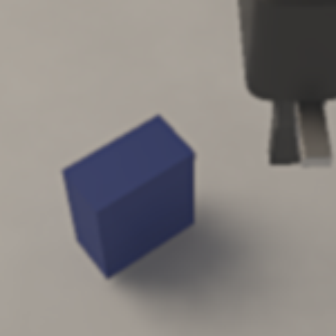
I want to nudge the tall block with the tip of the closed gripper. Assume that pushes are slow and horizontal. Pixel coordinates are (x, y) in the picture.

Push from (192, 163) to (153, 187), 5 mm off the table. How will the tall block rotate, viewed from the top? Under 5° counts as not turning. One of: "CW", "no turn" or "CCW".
CCW
